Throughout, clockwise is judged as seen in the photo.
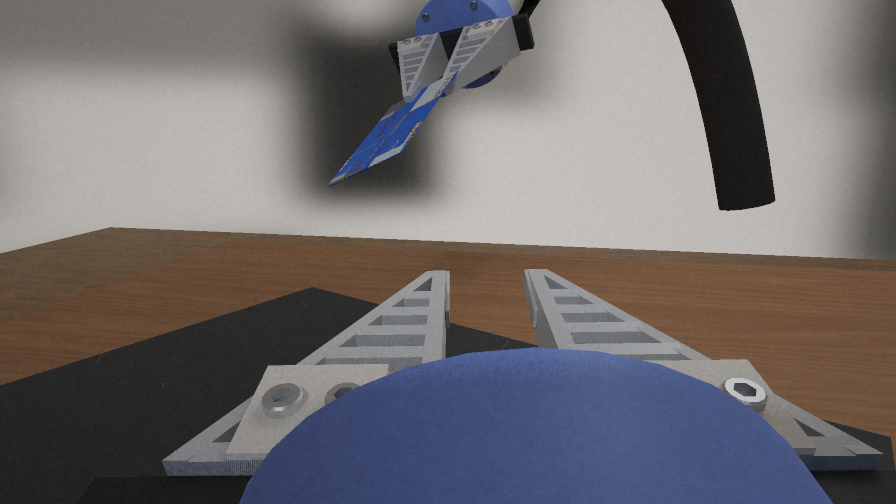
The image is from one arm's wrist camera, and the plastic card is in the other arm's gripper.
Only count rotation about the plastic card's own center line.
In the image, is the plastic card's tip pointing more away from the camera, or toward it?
Toward

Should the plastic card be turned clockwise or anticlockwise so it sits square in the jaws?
Clockwise
